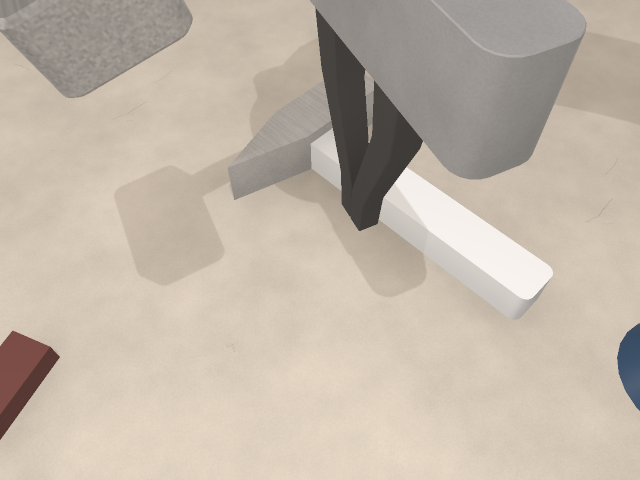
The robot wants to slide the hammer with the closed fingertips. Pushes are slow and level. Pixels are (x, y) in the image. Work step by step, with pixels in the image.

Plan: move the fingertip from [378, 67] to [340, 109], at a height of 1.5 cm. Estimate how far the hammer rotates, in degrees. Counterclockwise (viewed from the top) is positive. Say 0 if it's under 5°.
Center of mass: [322, 132]
Looking along the push, its line passes 0.2 cm right of the center of mass.
That leaves almost no lever to turn it.
Answer: 0
